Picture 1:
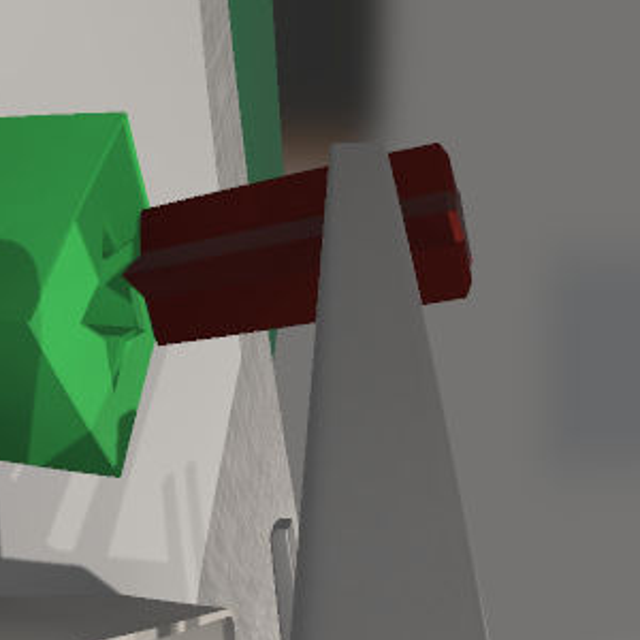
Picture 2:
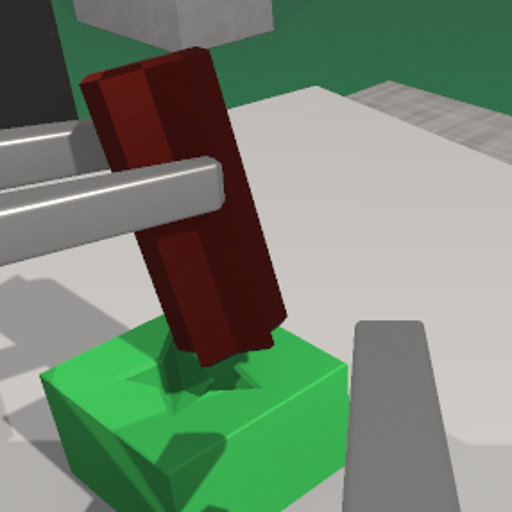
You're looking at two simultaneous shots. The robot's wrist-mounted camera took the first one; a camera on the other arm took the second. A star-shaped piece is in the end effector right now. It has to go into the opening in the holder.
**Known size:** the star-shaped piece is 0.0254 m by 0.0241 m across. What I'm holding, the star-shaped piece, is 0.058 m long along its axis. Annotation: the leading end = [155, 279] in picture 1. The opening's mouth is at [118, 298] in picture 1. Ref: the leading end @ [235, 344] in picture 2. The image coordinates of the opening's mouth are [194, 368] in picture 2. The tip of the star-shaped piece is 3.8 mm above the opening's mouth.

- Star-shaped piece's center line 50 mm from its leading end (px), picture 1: [416, 229]
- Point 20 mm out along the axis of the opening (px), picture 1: [227, 303]
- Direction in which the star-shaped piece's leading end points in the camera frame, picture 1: [-0.95, 0.18, 0.24]
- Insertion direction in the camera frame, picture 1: [-1.00, -0.03, 0.03]
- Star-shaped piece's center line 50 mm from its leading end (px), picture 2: [156, 104]
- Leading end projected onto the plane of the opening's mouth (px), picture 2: [237, 358]
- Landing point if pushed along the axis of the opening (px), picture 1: [136, 278]
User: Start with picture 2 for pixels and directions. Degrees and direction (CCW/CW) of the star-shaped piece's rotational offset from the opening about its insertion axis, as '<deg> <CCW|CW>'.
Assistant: 15 CW
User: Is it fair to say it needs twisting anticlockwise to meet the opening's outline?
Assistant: Yes
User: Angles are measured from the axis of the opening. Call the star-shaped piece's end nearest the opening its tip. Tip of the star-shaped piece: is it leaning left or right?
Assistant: Right.
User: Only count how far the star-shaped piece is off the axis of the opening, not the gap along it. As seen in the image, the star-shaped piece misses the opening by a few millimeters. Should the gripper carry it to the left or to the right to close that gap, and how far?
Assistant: To the left, 10 mm
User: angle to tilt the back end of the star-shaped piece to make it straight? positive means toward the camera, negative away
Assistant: +14°
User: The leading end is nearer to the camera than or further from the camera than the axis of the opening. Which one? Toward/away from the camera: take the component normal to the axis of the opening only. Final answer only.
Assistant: Further
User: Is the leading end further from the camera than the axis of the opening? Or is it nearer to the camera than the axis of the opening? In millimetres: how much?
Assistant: Further, 1 mm
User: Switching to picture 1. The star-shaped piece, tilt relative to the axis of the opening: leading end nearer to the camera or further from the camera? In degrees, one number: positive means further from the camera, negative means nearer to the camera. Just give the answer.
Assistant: 13
